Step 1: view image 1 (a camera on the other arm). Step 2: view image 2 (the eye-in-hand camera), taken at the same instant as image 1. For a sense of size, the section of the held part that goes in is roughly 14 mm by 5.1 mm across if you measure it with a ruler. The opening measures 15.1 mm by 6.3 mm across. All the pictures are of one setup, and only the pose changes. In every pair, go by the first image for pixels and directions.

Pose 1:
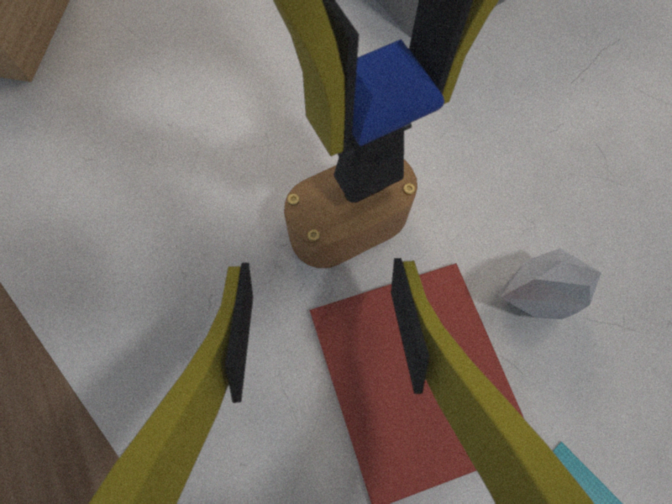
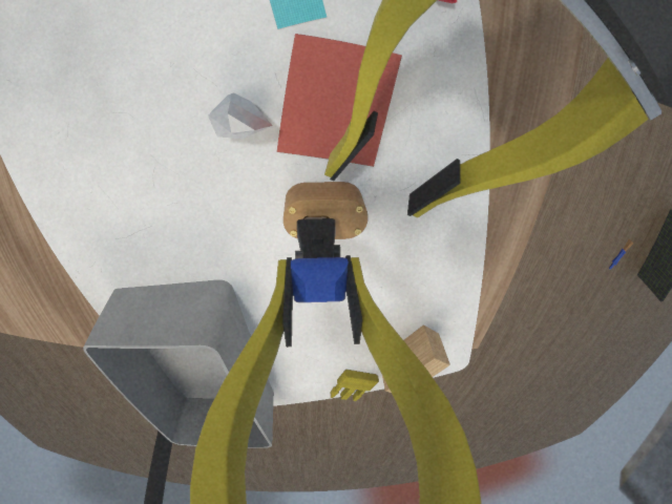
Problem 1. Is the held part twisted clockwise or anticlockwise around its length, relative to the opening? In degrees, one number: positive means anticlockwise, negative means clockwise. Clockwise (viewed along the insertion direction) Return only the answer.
0
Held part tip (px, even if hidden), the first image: [366, 187]
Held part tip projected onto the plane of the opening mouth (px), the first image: [366, 189]
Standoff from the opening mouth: 1.0 mm

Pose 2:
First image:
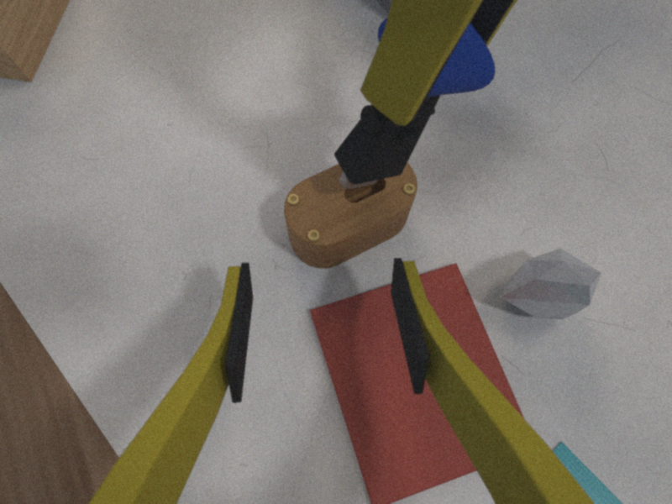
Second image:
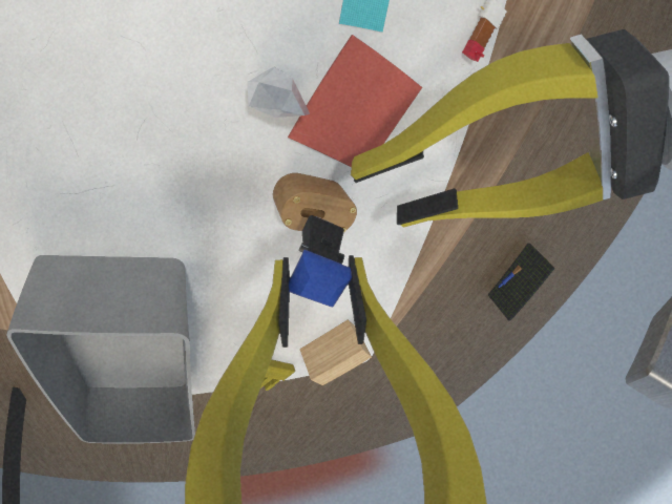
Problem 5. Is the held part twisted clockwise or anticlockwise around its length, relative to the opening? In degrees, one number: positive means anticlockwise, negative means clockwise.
-2
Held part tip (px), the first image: [358, 180]
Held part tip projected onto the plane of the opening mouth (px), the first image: [356, 193]
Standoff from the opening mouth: 8.9 mm

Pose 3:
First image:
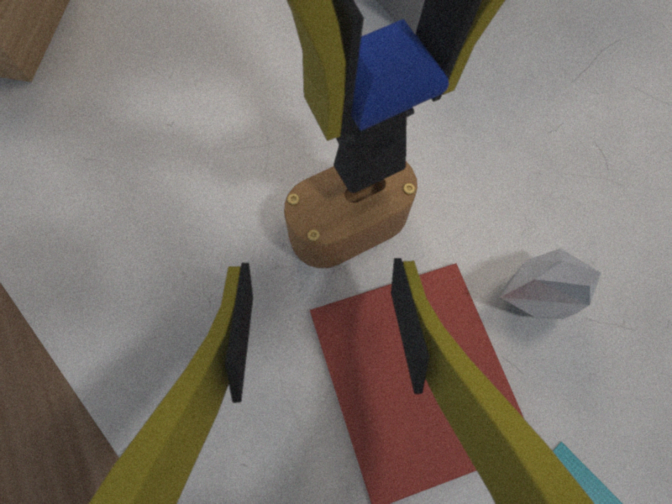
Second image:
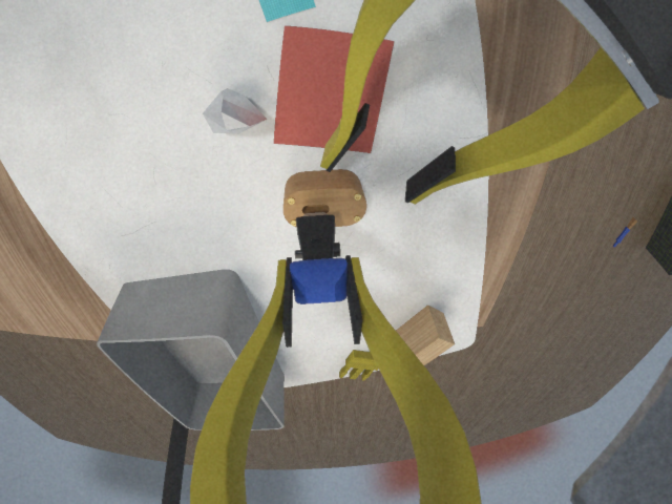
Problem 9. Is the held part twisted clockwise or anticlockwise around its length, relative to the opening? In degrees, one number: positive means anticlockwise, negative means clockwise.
0
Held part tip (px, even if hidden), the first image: [367, 178]
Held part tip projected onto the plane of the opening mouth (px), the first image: [366, 188]
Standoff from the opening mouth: 6.6 mm
